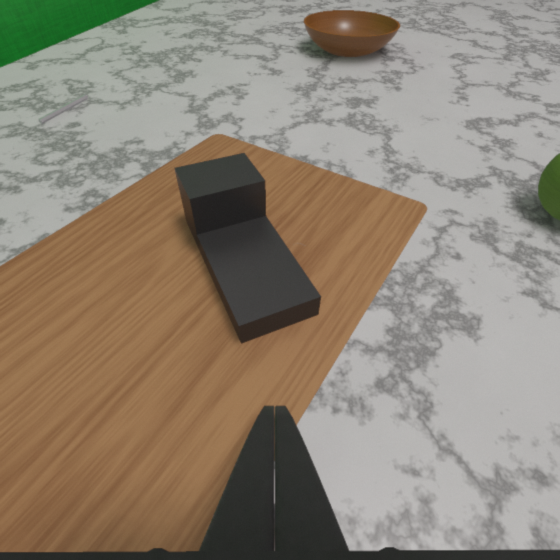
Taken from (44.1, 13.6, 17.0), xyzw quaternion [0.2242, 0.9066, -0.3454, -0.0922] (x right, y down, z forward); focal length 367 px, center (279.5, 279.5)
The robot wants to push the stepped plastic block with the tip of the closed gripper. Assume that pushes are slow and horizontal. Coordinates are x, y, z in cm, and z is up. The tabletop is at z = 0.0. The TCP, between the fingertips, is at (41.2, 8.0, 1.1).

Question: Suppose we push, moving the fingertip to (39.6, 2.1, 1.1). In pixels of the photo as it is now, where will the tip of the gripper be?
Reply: (251, 305)

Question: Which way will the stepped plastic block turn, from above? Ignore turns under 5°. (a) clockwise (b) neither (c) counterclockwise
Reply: b
